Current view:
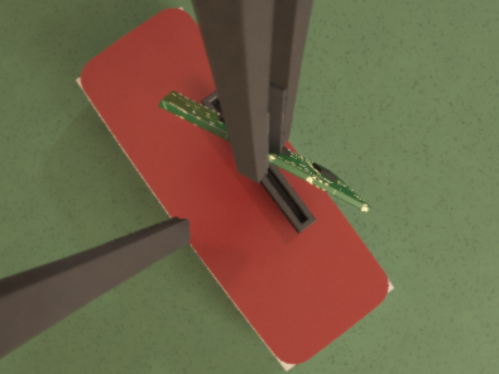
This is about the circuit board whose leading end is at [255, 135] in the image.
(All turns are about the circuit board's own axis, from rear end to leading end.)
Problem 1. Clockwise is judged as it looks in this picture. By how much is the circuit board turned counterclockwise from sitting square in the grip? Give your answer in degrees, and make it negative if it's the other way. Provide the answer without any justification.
13
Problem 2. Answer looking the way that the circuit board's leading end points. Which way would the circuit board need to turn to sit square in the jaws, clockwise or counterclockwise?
clockwise
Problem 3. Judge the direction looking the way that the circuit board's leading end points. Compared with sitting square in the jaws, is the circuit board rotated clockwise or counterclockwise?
counterclockwise
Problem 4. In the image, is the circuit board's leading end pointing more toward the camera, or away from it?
away
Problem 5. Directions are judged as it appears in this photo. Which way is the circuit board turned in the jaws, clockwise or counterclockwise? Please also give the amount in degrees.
13° counterclockwise
